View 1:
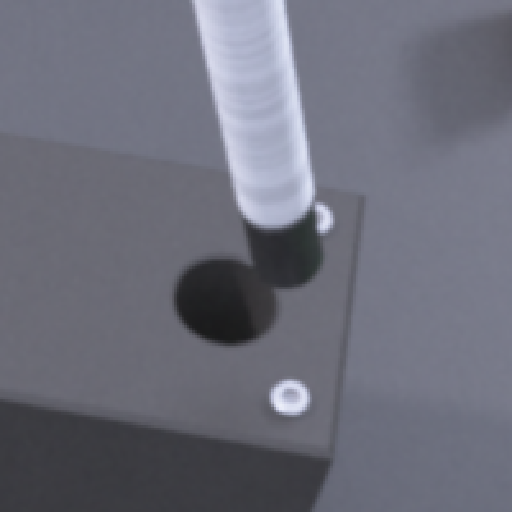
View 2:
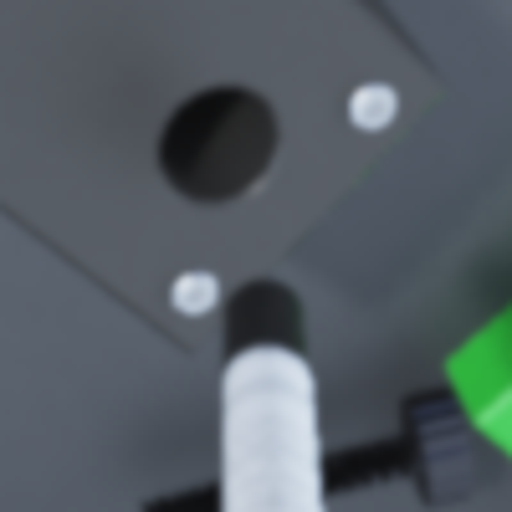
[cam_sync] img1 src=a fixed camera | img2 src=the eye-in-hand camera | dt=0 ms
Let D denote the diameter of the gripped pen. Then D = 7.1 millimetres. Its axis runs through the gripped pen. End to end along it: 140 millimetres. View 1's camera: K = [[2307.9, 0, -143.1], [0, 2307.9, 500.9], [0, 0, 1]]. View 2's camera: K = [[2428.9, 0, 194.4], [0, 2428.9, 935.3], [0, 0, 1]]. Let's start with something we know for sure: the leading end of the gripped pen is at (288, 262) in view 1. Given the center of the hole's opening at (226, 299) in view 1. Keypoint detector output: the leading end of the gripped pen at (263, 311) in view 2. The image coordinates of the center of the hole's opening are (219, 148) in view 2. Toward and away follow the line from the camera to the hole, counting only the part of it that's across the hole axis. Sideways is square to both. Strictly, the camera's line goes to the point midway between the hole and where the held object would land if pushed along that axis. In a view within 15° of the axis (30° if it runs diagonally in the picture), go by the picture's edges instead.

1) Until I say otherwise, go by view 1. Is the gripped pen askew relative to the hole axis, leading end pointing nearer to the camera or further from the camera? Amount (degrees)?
9.5 deg further
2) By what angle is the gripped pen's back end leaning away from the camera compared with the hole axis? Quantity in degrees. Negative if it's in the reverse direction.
-9.5
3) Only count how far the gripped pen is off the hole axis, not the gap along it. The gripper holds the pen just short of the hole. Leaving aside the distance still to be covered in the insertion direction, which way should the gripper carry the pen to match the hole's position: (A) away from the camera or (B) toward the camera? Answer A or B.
A
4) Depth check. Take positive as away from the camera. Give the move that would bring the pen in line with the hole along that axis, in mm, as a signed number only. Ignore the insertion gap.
+4.7
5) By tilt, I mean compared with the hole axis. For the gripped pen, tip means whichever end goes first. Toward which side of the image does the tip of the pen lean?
Right
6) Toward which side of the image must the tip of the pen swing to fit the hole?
Left
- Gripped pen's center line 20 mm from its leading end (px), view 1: (269, 162)
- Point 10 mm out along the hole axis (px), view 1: (241, 247)
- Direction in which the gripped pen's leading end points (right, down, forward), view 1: [0.26, 0.37, 0.89]
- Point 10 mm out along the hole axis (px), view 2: (251, 202)
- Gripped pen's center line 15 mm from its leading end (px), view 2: (267, 394)
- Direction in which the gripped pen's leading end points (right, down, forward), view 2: [0.00, -0.65, 0.76]
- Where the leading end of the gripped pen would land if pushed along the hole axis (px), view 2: (211, 218)
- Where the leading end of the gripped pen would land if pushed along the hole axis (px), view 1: (260, 347)
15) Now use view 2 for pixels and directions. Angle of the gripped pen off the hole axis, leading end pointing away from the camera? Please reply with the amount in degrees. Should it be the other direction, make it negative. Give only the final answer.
11.7
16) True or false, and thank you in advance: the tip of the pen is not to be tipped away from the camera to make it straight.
True
